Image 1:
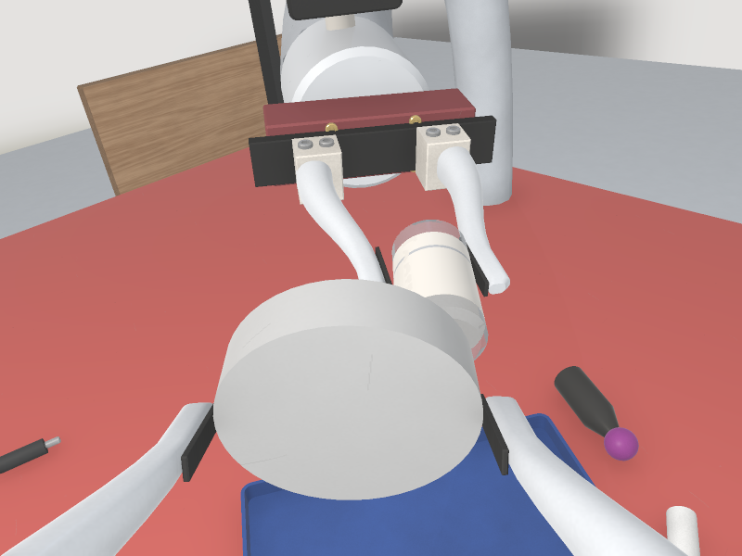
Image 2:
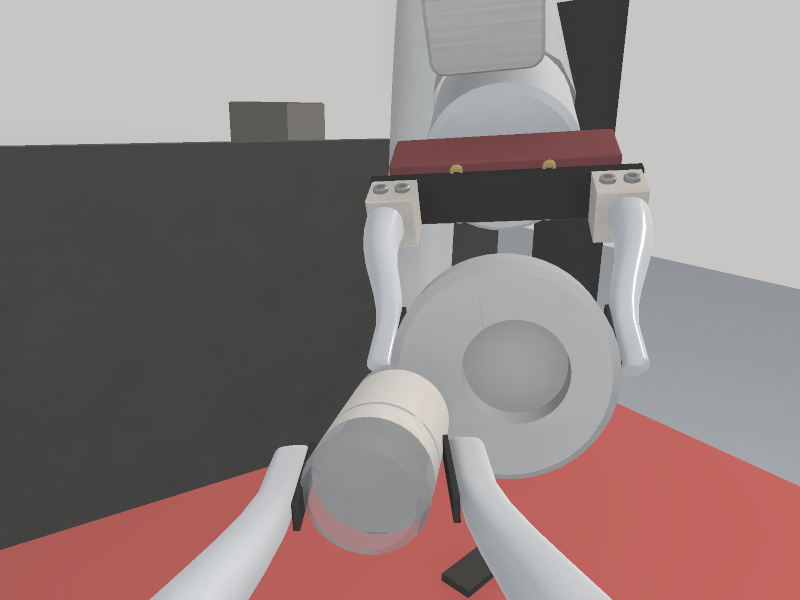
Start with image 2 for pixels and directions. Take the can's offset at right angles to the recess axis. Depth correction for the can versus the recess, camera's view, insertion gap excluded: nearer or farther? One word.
nearer
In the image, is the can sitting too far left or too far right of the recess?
Left
